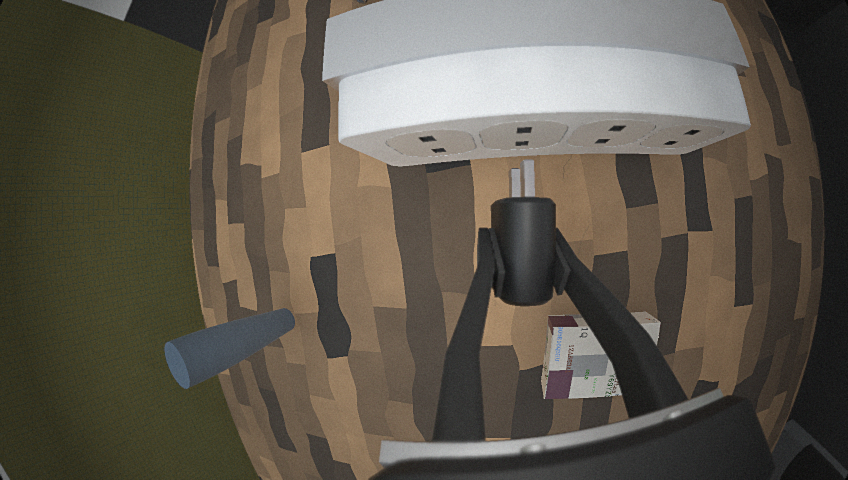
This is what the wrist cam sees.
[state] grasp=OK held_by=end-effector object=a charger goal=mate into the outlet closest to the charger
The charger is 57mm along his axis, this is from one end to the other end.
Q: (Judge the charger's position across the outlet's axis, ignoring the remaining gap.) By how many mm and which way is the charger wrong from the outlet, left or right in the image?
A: 2.6 mm left
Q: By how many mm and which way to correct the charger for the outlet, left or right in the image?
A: 2.6 mm right
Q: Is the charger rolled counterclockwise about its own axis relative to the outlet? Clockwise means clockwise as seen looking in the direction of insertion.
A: no
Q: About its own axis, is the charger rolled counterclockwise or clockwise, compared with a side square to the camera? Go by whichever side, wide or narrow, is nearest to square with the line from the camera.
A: clockwise
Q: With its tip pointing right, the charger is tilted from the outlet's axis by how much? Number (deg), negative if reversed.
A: 3
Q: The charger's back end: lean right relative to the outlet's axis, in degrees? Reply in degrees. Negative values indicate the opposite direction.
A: -3
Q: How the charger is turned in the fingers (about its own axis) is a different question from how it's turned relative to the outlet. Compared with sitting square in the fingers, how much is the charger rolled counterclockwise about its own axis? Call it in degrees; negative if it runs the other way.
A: 0
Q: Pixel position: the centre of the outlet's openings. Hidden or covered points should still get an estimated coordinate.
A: (522, 137)
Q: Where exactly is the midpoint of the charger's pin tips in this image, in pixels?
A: (519, 165)
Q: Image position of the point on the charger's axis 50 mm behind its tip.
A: (519, 279)
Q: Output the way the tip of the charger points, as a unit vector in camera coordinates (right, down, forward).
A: [-0.01, -1.00, -0.08]
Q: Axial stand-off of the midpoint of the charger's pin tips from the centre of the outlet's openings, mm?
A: 12.4 mm
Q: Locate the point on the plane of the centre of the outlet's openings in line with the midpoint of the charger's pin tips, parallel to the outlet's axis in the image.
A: (517, 137)
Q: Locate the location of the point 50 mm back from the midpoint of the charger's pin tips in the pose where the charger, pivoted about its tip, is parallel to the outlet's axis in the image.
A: (525, 280)
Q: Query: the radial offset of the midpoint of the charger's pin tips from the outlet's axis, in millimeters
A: 2.6 mm
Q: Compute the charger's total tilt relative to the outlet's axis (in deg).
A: 3°
